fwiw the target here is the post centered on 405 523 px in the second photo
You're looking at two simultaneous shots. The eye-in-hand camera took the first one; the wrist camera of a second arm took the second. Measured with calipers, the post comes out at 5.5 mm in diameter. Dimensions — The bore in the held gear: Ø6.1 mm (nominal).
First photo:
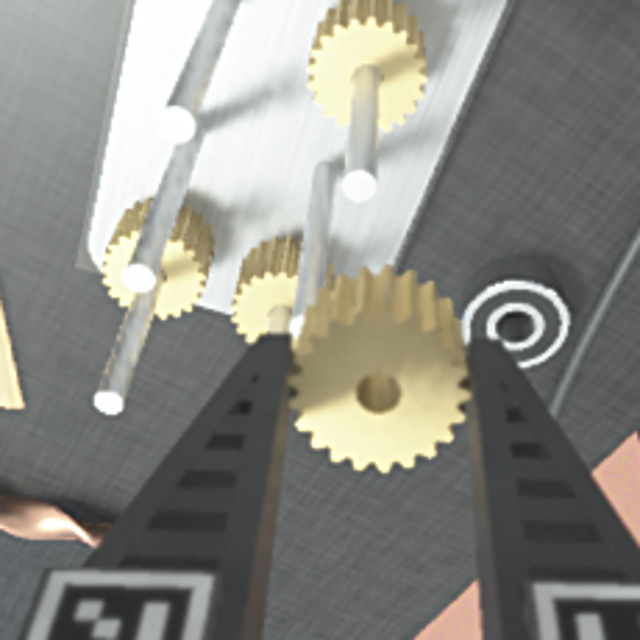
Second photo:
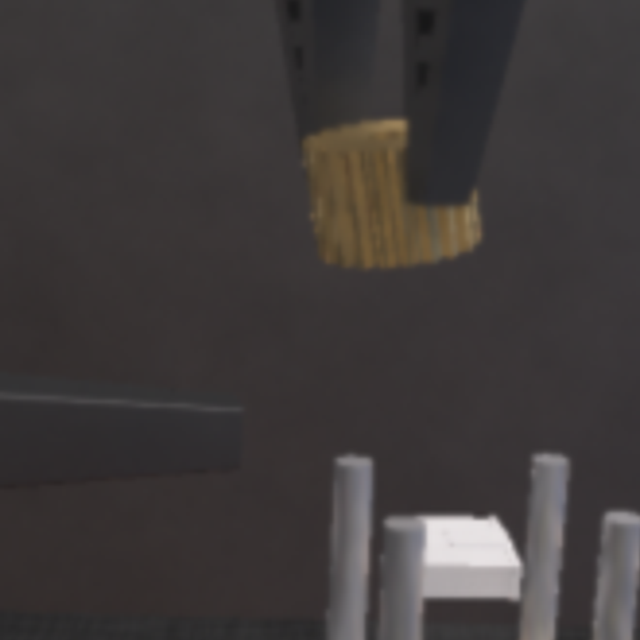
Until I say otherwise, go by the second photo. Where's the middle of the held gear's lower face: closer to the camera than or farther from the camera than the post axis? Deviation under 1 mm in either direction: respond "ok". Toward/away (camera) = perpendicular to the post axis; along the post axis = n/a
farther

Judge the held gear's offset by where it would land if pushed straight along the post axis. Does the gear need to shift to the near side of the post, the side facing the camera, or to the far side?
near

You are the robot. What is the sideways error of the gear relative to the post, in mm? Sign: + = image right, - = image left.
-3 mm

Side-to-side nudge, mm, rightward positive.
3 mm

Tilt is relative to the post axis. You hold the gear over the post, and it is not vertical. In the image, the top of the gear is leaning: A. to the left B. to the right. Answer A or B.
A

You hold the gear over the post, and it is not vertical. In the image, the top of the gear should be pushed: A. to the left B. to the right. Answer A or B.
B

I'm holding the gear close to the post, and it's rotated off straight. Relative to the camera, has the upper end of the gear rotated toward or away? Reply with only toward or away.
toward

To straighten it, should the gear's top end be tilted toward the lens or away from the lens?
Away from the lens, 7 degrees.
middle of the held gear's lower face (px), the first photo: (380, 341)
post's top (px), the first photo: (175, 125)
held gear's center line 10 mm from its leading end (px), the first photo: (379, 372)
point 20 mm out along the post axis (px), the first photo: (150, 186)
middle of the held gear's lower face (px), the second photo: (399, 246)
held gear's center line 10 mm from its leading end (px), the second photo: (391, 178)
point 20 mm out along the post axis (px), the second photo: (414, 372)
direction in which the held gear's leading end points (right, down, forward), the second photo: [0.07, 0.92, 0.39]
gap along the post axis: 31 mm
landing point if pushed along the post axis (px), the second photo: (388, 449)
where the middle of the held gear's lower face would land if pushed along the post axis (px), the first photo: (383, 232)
